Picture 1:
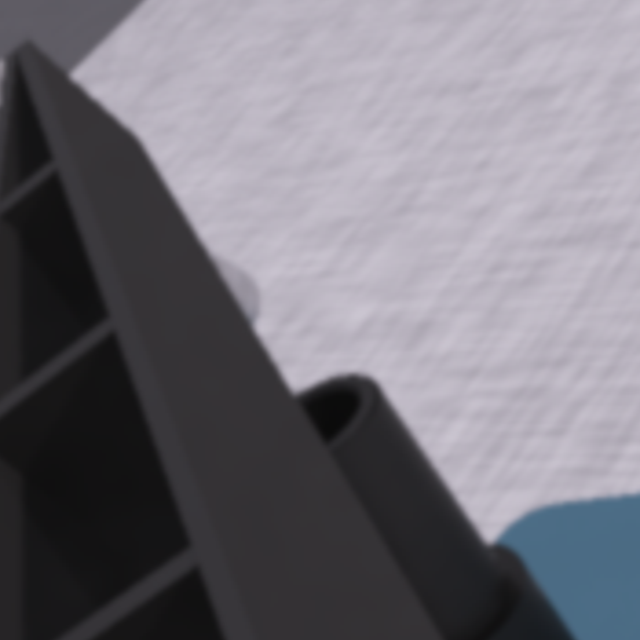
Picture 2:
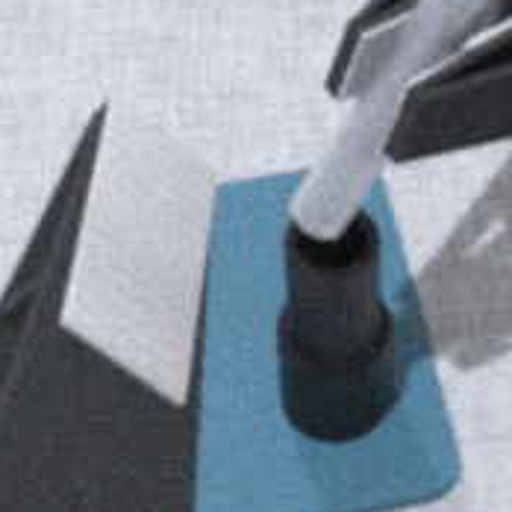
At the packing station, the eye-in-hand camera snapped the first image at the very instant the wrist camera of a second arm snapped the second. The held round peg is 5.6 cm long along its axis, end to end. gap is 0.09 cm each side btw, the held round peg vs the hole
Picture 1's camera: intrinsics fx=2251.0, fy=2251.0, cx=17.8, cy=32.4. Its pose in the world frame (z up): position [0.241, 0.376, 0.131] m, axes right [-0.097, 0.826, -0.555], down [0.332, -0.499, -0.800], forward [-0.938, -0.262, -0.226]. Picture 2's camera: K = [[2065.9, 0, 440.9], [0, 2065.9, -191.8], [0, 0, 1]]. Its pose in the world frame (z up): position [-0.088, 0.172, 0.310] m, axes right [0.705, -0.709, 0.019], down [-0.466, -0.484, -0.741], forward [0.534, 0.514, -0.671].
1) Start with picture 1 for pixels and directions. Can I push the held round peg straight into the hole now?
No. Tilt the held round peg's rear end 17° right and 26° farther from the camera, pivoting on its tip. Shift the held round peg 5.7 mm closer to the camera. Then push it straight in.
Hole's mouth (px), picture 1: [309, 423]
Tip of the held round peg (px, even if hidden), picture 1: [229, 316]
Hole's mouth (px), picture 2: [331, 239]
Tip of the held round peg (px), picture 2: [313, 221]
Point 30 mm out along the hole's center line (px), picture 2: [328, 119]
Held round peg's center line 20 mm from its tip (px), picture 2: [373, 129]
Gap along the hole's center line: 11.6 mm
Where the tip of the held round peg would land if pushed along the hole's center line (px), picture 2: [315, 265]
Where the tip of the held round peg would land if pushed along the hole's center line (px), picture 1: [291, 405]

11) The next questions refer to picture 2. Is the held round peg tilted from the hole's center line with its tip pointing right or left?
Left

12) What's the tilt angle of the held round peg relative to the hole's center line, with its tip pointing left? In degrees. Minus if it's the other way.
28
